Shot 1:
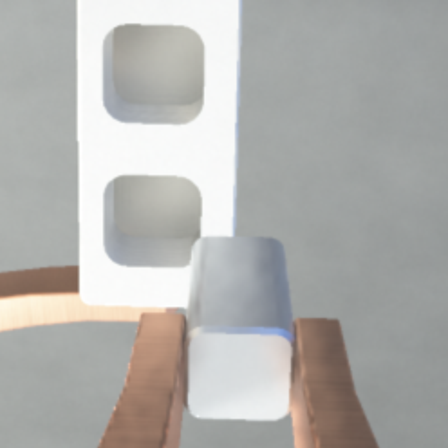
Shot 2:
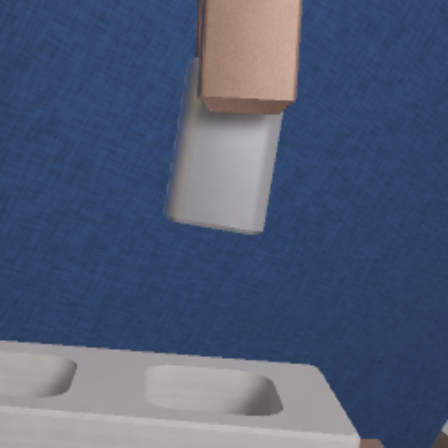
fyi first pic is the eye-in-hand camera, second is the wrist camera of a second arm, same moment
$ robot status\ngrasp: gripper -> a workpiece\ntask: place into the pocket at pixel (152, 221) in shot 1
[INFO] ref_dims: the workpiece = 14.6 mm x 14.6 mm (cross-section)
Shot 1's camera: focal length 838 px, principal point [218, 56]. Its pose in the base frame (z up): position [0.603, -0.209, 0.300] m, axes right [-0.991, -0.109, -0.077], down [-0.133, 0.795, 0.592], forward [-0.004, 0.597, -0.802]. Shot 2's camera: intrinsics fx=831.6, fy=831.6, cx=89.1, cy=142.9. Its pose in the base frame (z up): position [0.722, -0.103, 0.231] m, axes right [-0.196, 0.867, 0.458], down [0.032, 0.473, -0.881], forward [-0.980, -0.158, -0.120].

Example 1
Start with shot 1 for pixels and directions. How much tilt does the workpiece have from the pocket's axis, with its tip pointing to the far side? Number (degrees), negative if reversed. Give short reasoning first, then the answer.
Tip at [237, 275]
20 mm back along its center line: [238, 356]
If it were straight, that would be at [237, 343]
The difference has a component of 13.5 px to the far side
At about 6.67 px/mm, that's 13.5 / 6.67 = 2.0 mm
Its rear end leans asin(2.0 / 20) = 6° that way, so its tip points to the near side
Answer: -6
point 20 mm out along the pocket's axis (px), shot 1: [139, 271]
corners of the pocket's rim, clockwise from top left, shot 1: [102, 173], [202, 176], [200, 269], [103, 266]
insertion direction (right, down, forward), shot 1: [0.02, -0.21, 0.98]
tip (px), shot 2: [211, 222]
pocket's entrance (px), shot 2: [210, 388]
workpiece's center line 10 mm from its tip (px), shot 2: [221, 158]
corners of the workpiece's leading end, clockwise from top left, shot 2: [167, 210], [250, 224], [259, 236], [168, 220]
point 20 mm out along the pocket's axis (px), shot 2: [218, 241]
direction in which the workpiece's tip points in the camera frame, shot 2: [-0.16, 0.99, 0.04]
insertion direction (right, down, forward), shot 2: [-0.05, 1.00, 0.04]
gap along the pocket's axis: 20.4 mm
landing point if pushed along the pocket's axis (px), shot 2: [203, 354]
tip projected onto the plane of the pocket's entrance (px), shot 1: [237, 223]
